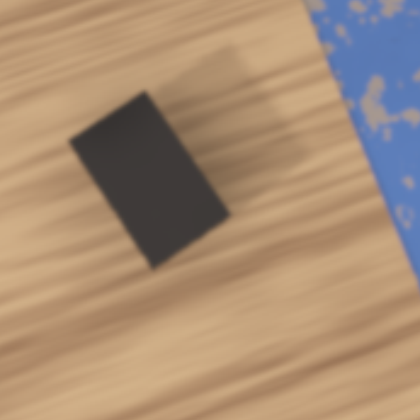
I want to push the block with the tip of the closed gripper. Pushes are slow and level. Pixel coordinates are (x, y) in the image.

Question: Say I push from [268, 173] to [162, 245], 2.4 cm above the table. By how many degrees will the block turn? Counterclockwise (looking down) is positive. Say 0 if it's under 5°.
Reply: -48
